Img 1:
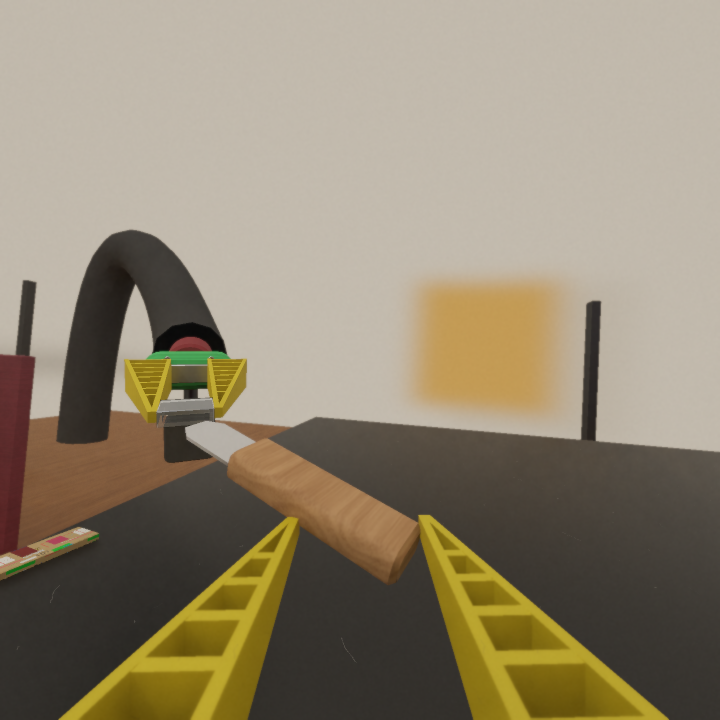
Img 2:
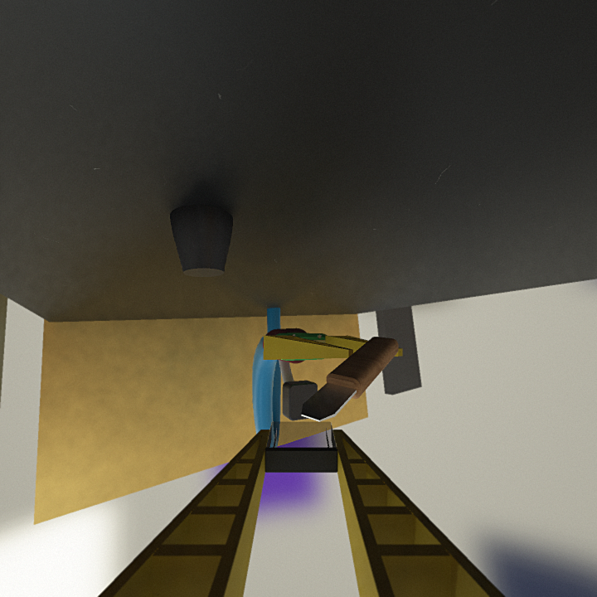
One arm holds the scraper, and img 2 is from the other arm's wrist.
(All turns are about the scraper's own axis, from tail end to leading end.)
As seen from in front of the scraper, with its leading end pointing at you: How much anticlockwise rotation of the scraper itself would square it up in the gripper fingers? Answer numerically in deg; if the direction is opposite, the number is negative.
-23
